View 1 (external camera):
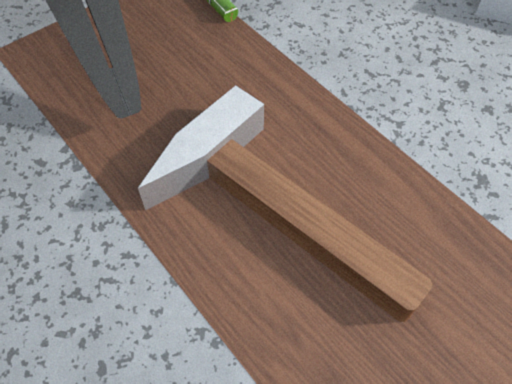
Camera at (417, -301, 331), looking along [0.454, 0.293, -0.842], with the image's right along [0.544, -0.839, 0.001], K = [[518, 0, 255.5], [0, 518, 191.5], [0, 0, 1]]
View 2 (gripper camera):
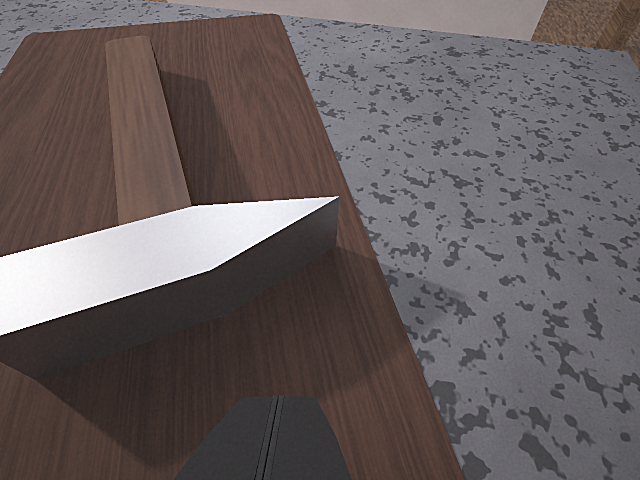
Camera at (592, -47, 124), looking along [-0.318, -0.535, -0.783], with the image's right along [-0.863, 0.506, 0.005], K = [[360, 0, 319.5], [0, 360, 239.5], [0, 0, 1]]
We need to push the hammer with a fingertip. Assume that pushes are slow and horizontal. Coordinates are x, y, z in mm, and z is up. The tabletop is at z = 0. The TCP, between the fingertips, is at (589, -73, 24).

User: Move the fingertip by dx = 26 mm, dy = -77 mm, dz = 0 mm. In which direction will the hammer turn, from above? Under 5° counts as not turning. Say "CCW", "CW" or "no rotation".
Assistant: CW

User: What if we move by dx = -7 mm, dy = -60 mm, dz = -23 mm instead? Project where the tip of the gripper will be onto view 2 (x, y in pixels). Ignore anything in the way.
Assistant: (233, 274)

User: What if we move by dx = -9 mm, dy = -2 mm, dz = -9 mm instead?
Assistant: (307, 389)

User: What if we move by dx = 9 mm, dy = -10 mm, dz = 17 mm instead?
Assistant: (218, 367)

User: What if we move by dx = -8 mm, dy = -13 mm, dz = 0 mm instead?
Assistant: (281, 347)

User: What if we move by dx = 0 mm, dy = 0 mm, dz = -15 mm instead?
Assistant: (283, 417)
